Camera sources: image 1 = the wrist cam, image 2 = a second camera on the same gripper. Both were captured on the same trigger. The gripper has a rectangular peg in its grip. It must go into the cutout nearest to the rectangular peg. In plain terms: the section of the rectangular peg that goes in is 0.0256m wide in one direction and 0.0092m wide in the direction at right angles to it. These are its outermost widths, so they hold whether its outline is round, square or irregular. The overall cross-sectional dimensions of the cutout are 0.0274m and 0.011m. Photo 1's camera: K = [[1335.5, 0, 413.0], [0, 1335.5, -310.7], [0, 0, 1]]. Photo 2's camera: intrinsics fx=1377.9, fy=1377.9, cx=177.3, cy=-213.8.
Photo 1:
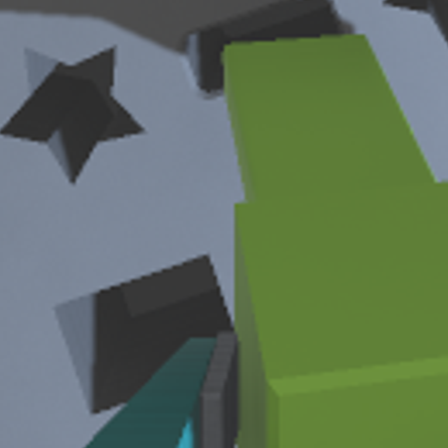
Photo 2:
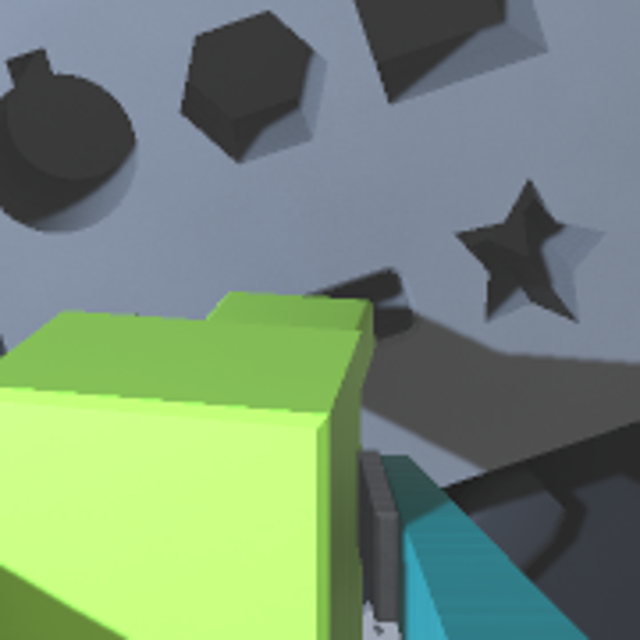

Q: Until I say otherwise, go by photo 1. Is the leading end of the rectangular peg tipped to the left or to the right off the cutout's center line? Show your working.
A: Leading end at [295, 62]
50 mm back along its center line: [344, 207]
If it were straight, that would be at [267, 170]
The difference has a component of 85.5 px to the right
At about 7.16 px/mm, that's 85.5 / 7.16 = 11.9 mm
Its back end leans asin(11.9 / 50) = 14° that way, so its leading end points to the left
Answer: left
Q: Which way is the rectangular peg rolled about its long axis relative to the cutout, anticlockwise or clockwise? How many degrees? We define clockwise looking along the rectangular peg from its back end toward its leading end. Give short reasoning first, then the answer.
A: Across its leading end, its midline runs from [226, 67] to [363, 56]
Matched to the cutout, that would run from [230, 88] to [359, 36]
So it's rolled about 19° clockwise
Answer: 19° clockwise
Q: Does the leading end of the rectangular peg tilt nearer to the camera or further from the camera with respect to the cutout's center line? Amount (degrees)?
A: 3° nearer
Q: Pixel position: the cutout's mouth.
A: [262, 44]
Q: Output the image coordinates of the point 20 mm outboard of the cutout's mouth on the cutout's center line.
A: [249, 79]
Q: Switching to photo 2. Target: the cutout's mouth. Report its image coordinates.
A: [333, 324]
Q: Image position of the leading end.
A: [299, 322]
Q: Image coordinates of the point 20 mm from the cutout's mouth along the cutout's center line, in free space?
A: [347, 370]
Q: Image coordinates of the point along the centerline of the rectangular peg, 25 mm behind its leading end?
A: [276, 361]
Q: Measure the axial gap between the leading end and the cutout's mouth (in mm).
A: 4.4
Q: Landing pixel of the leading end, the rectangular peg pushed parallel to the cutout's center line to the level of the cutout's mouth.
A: [297, 313]
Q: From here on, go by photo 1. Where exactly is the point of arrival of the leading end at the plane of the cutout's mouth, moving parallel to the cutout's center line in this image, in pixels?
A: [297, 54]
